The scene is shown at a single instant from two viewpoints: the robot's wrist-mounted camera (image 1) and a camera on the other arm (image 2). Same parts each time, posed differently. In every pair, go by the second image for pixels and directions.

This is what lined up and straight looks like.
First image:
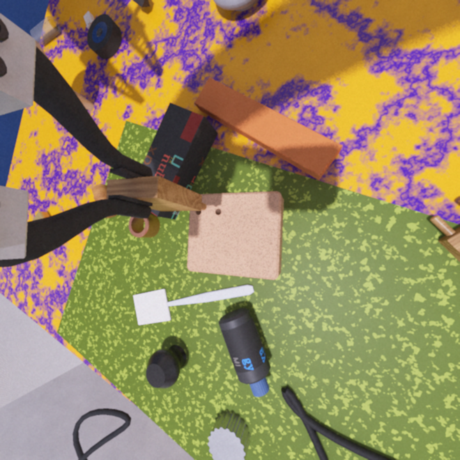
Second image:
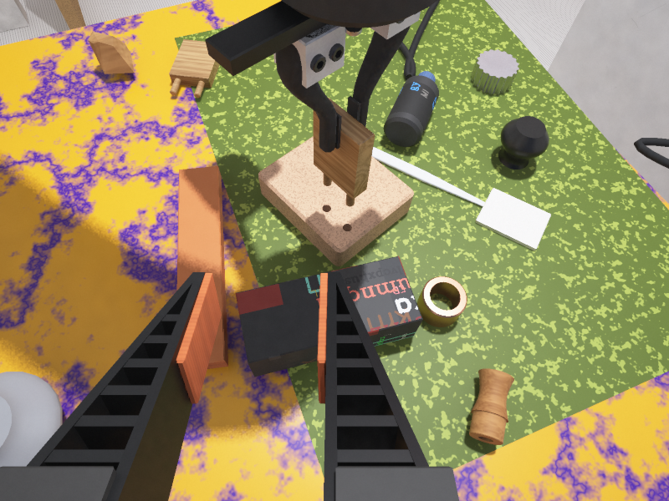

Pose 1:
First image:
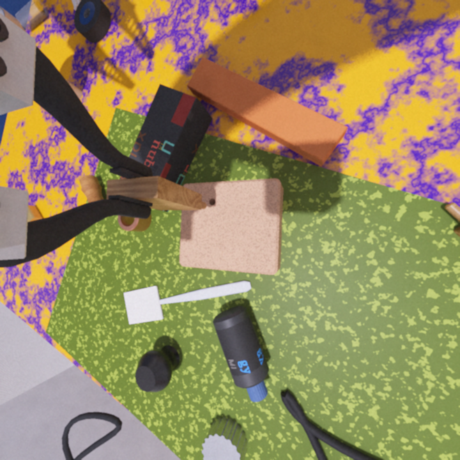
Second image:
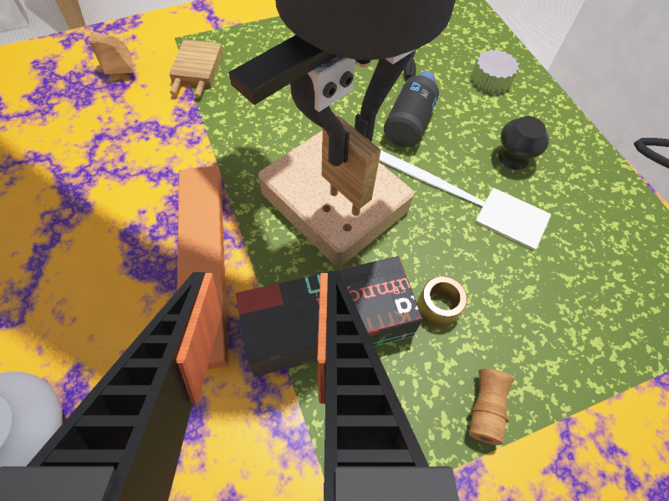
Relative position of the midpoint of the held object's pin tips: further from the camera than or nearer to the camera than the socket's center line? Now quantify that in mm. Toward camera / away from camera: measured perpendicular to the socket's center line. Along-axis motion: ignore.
Further, 3 mm
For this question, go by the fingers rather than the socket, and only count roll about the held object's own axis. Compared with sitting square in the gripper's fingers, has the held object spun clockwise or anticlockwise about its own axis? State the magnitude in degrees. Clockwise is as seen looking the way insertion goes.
0°
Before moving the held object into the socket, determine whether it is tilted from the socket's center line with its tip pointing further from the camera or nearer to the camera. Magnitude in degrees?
0°
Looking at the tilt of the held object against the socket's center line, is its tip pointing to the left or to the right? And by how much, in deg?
0°
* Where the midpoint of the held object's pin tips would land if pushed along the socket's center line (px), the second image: (343, 214)

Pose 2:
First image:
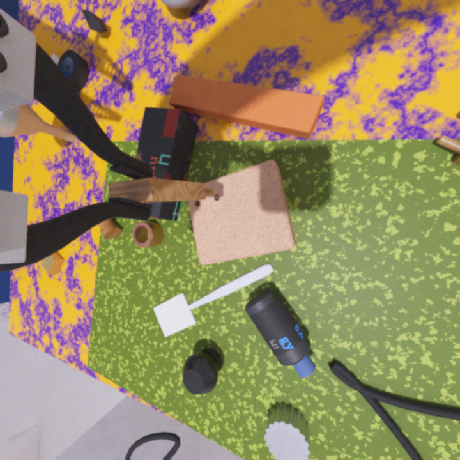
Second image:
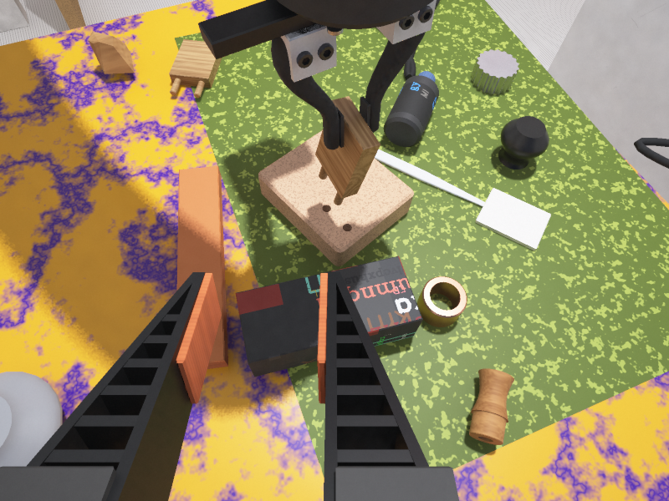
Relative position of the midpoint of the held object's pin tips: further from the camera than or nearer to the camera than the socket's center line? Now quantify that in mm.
Further, 4 mm
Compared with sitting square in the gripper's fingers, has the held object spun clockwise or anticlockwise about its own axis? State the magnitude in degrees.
Clockwise, 1°
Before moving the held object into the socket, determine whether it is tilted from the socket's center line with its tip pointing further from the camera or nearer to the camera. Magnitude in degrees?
Further, 1°
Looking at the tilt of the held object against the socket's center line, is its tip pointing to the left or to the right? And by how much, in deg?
Left, 11°
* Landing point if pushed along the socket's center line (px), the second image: (329, 211)

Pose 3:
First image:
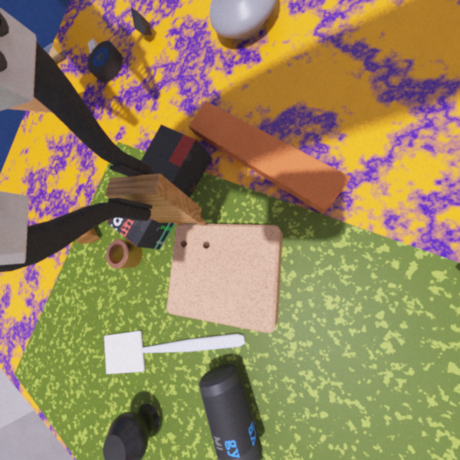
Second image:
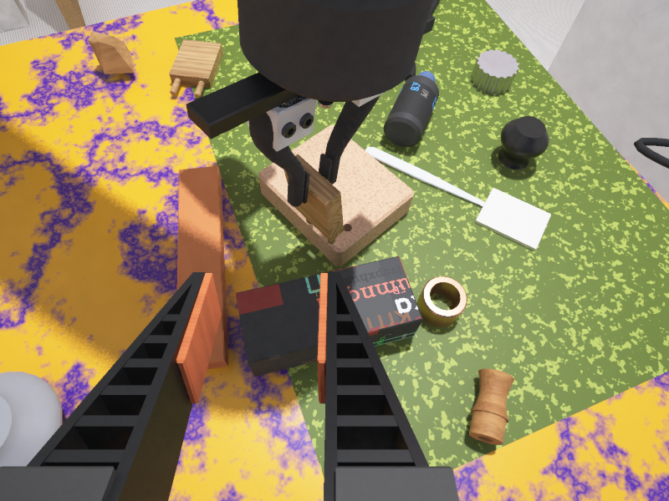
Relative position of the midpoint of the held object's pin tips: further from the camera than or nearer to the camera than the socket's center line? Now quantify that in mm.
Nearer, 12 mm
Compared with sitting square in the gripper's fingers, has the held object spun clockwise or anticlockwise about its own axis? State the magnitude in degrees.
0°
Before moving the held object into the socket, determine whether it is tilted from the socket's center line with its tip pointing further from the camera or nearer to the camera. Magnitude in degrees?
Further, 5°
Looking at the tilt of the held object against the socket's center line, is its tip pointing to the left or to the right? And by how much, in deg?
Right, 5°
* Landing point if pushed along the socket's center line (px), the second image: (320, 234)
